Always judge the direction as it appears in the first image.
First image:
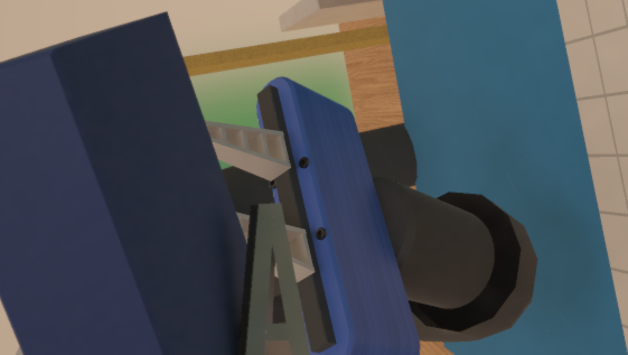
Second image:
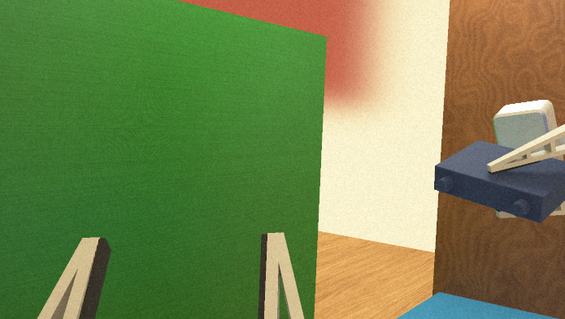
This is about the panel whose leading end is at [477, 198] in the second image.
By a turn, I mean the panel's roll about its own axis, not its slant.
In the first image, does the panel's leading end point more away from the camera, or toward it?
away

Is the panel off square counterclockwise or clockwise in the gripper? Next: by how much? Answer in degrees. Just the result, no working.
counterclockwise, 16°

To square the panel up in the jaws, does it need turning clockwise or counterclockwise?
clockwise
